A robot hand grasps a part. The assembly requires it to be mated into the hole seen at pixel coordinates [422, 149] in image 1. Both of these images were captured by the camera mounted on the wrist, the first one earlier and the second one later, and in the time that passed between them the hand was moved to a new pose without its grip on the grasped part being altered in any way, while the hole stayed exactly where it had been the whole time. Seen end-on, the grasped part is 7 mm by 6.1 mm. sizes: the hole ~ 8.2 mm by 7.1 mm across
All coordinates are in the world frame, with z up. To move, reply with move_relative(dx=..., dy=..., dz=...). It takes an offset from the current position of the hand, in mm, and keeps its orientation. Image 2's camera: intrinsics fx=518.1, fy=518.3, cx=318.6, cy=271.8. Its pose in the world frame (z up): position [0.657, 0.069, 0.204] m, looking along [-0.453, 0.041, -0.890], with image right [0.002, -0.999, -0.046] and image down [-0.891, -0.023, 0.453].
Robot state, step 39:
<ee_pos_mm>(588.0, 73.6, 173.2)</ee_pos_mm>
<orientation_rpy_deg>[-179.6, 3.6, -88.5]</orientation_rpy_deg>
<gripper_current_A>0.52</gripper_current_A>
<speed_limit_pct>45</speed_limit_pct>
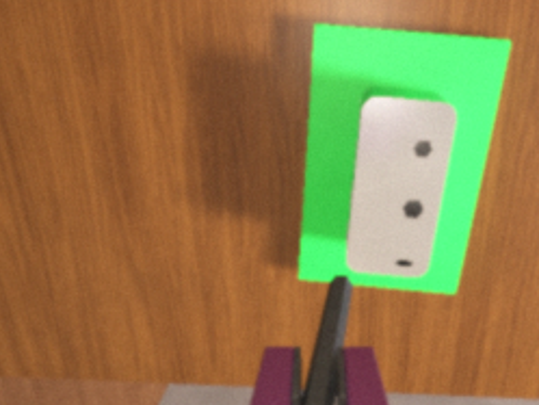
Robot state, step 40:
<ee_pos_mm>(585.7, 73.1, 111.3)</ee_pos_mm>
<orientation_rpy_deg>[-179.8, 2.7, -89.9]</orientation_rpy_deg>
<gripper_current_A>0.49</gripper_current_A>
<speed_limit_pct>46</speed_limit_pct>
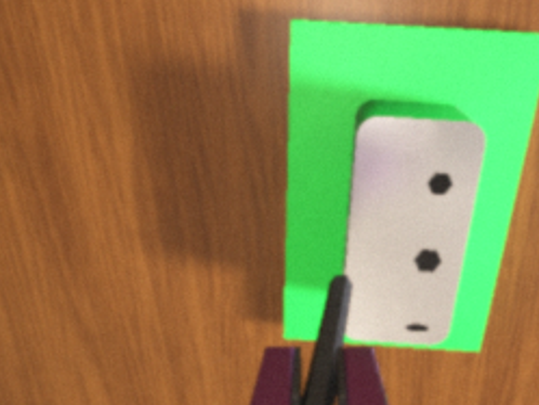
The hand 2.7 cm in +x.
move_relative(dx=27.0, dy=0.0, dz=0.0)
